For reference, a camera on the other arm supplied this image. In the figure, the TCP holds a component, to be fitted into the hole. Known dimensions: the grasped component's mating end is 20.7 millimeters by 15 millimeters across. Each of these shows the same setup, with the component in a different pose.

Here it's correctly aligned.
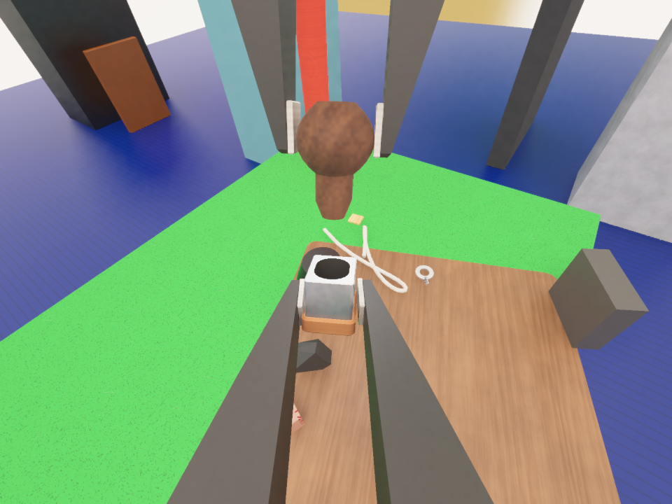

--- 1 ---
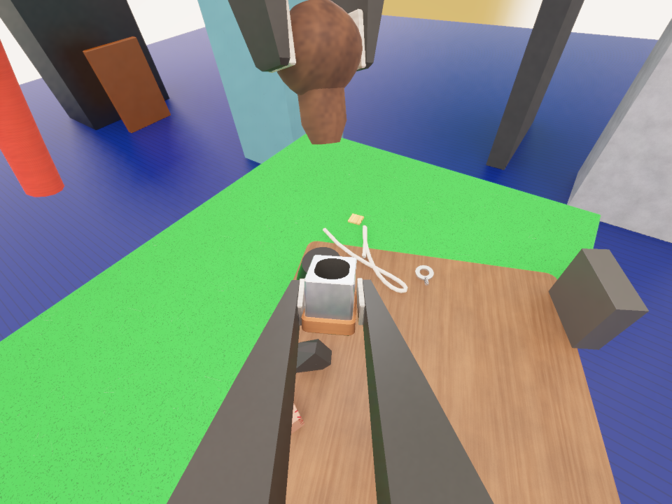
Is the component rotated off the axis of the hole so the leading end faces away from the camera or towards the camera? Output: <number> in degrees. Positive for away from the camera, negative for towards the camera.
-2

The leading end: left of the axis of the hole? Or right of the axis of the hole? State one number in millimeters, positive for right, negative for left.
-4

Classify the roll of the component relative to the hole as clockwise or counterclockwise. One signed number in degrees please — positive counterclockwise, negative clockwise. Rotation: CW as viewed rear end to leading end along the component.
34

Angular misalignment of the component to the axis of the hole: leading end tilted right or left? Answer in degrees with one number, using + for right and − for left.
7

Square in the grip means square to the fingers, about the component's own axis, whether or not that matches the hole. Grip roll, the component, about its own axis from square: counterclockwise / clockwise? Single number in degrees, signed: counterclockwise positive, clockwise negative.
-15
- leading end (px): [325, 143]
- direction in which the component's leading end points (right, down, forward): [0.10, 0.92, 0.38]
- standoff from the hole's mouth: 54 mm

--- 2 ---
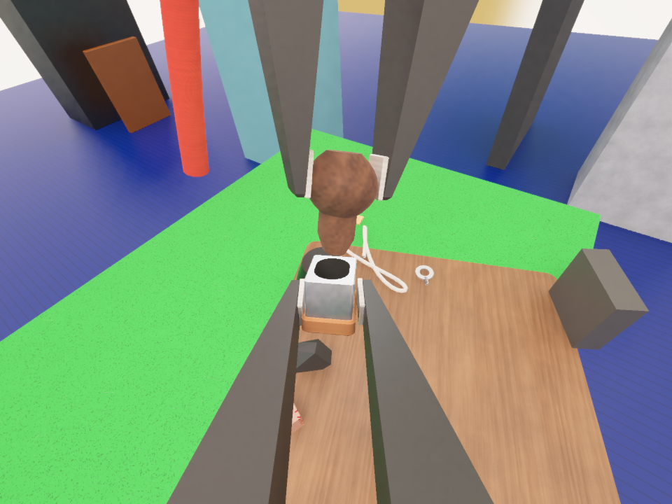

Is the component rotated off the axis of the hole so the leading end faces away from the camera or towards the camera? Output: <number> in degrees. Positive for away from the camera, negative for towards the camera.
-4

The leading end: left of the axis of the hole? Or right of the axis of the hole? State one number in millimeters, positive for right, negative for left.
1

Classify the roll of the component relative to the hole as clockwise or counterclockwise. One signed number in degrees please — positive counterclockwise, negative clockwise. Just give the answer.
25

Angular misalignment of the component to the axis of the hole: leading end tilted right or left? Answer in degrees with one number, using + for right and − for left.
-4

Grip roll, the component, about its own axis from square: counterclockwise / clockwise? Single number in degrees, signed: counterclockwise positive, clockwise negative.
0
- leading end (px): [333, 250]
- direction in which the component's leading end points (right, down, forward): [-0.10, 0.94, 0.34]
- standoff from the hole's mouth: 7 mm
